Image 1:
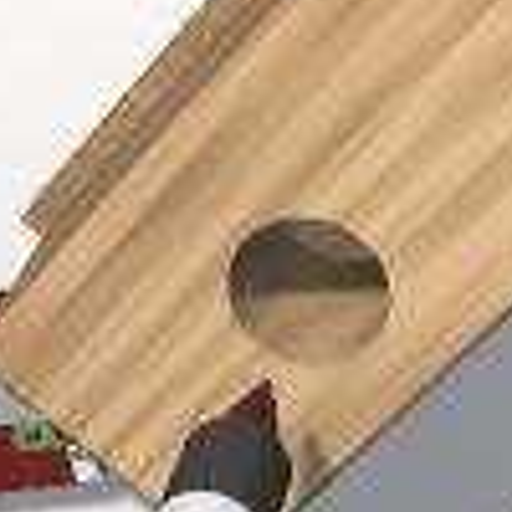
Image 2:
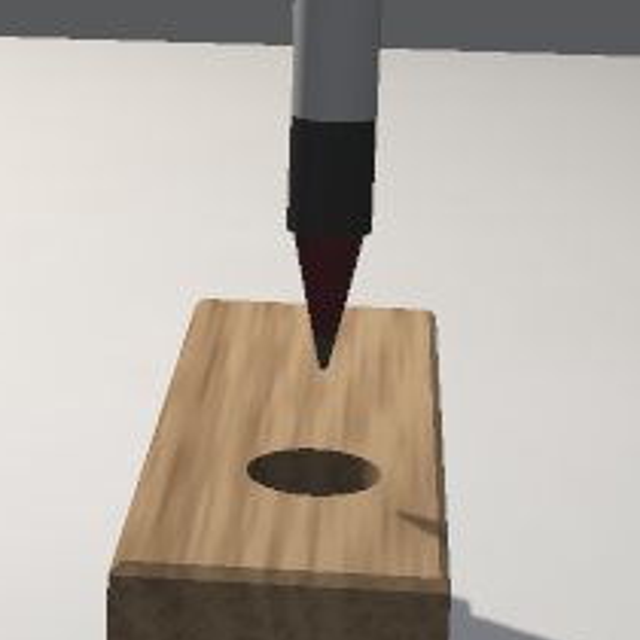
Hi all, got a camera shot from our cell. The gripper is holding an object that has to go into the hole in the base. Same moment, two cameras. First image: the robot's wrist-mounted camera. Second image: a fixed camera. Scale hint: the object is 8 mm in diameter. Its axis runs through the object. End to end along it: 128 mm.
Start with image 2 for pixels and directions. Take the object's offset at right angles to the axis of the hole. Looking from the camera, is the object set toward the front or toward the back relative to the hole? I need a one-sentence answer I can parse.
It is set toward the front.
